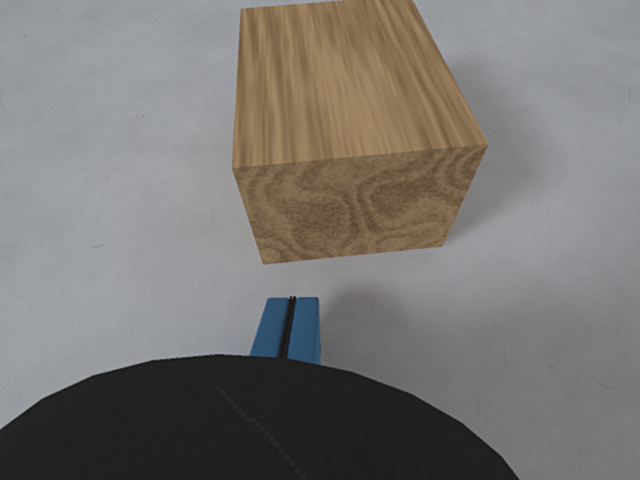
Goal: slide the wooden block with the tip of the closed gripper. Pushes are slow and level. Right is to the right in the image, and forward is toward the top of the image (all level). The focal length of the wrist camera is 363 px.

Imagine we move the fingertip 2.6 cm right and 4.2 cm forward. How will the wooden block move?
It slides, and turns counterclockwise by about 10° (seen from above).

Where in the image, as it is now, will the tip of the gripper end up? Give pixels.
[375, 204]

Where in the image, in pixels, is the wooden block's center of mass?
[339, 124]

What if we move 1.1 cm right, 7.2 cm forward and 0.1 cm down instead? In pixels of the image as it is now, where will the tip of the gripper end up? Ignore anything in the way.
[330, 145]

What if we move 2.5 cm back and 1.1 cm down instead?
[294, 429]

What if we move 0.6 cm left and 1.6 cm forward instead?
[275, 271]

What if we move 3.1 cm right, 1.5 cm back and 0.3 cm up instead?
[419, 375]

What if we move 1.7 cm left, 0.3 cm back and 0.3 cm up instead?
[228, 329]
